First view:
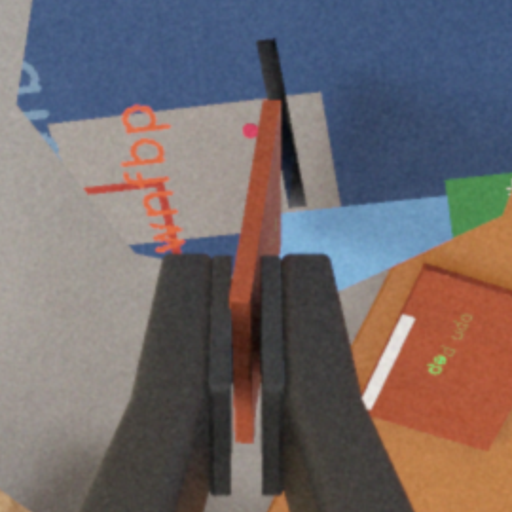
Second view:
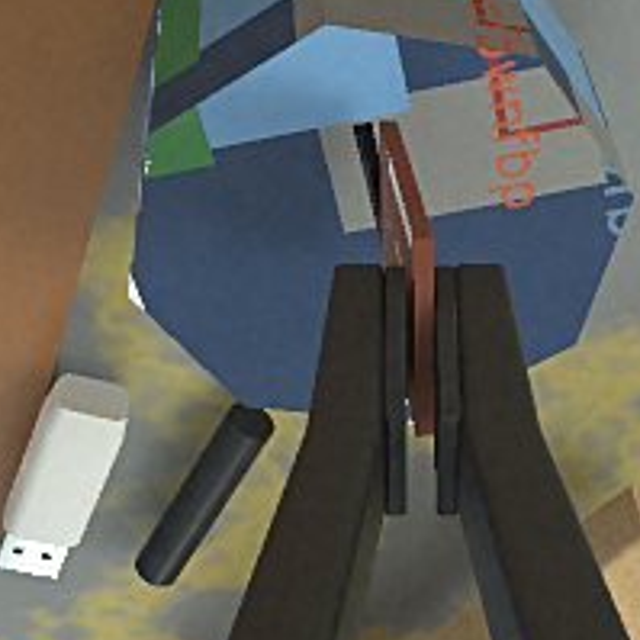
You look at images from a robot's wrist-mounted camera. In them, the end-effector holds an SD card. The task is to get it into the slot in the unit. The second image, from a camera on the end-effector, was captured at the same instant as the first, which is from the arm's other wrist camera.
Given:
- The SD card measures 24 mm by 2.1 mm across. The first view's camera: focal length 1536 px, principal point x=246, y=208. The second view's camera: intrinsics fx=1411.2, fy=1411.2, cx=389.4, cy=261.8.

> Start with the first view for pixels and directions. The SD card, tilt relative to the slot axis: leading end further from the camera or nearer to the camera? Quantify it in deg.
Nearer, 11 deg

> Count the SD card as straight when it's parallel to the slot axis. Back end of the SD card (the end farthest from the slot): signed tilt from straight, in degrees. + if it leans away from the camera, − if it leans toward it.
11°

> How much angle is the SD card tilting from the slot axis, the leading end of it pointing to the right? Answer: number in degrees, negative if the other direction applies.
1

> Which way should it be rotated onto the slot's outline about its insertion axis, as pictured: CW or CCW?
CCW

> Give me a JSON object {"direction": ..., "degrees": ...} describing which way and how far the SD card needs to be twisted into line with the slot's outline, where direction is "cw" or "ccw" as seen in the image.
{"direction": "ccw", "degrees": 10}

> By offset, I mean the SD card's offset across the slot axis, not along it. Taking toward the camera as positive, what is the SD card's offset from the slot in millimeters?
-3.3 mm

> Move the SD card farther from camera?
No
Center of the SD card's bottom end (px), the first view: x=272, y=174
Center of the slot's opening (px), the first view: x=282, y=126
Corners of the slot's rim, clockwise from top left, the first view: x=255, y=40, x=275, y=38, x=307, y=206, x=288, y=208
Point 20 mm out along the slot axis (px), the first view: x=271, y=214
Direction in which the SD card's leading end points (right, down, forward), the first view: [0.12, -0.69, 0.71]
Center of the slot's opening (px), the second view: x=379, y=200
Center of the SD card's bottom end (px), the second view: x=389, y=209
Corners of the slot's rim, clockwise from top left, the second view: x=352, y=125, x=371, y=121, x=405, y=269, x=387, y=273
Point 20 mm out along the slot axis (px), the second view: x=392, y=301
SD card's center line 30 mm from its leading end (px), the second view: x=422, y=332
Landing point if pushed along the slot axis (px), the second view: x=385, y=180
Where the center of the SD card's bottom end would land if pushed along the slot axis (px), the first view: x=276, y=148

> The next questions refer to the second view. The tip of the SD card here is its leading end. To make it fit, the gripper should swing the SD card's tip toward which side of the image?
Right

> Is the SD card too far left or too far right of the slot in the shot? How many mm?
Right, 1.1 mm

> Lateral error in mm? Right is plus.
1.1 mm
